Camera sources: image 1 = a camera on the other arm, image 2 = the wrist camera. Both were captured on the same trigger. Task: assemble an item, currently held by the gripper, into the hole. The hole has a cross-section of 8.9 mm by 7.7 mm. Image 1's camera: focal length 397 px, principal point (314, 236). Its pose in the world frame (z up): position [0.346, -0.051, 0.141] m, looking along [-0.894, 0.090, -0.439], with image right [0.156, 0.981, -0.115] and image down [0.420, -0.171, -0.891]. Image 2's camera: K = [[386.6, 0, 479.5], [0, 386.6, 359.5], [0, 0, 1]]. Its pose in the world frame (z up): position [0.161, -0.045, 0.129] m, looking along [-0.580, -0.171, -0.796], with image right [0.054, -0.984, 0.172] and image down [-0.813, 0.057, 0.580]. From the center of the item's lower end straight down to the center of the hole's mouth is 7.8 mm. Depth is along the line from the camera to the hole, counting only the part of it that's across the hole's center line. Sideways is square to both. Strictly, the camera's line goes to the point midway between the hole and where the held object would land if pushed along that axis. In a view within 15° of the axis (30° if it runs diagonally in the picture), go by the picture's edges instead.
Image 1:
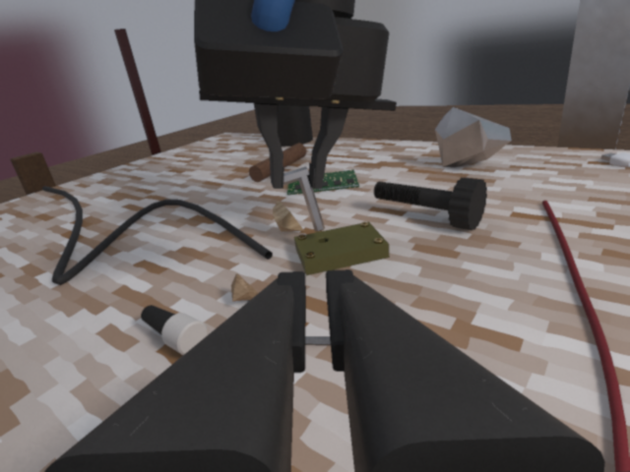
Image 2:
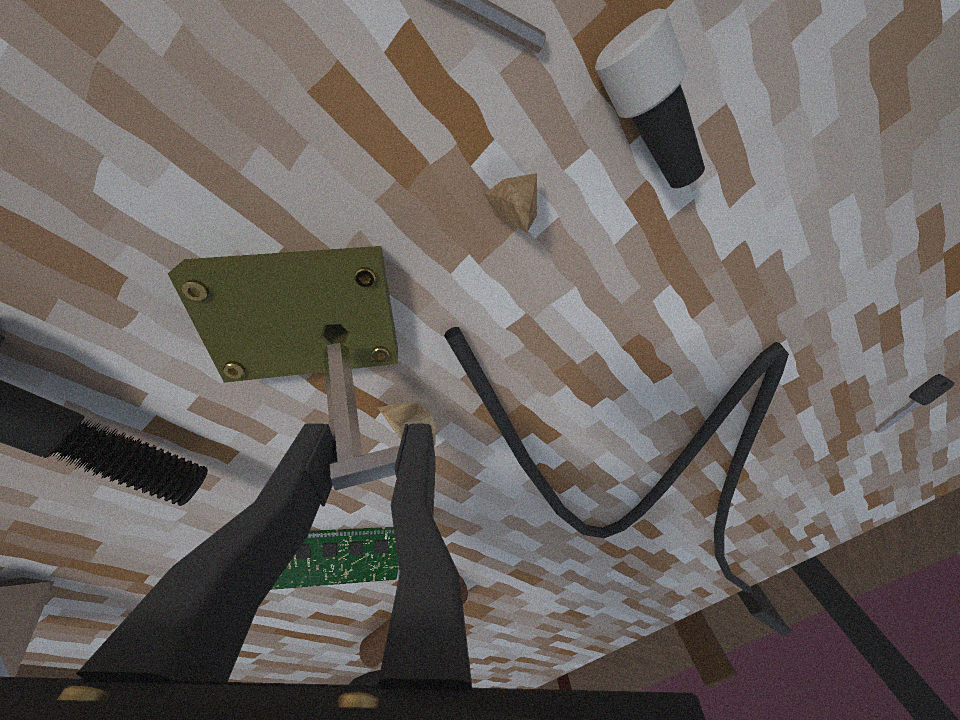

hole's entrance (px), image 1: (322, 239)
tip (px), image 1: (320, 230)
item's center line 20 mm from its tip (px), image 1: (311, 203)
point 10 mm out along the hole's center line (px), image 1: (321, 227)
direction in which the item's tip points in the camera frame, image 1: [0.30, 0.94, 0.16]
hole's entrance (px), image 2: (335, 335)
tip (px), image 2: (336, 349)
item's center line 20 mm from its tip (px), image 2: (341, 400)
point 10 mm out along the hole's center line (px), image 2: (332, 352)
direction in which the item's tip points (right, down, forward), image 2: [-0.29, -0.78, 0.56]
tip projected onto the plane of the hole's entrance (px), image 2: (338, 336)
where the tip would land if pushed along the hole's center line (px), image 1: (321, 239)

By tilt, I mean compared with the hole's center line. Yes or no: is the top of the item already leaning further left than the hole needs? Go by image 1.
yes

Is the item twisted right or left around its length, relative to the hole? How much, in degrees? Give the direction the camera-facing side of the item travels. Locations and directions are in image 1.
0°

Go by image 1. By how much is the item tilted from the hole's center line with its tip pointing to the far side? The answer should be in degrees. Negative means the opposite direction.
-16

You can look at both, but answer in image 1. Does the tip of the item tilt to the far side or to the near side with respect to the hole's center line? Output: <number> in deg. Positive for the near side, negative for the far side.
16

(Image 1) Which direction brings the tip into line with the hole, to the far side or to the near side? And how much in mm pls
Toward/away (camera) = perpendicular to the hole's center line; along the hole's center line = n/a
0 mm

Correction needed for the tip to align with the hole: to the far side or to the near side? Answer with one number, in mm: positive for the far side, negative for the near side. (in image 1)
0

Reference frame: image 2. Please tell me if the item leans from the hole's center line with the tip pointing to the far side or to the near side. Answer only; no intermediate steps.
near side

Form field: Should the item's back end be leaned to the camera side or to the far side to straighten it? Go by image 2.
The back end should be leaned 14° to the camera side.

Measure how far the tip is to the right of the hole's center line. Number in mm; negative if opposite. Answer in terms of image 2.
1

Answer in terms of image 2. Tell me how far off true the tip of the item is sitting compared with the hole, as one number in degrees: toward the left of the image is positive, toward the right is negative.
13°

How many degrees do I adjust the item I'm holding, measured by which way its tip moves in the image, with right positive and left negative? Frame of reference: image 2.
13°
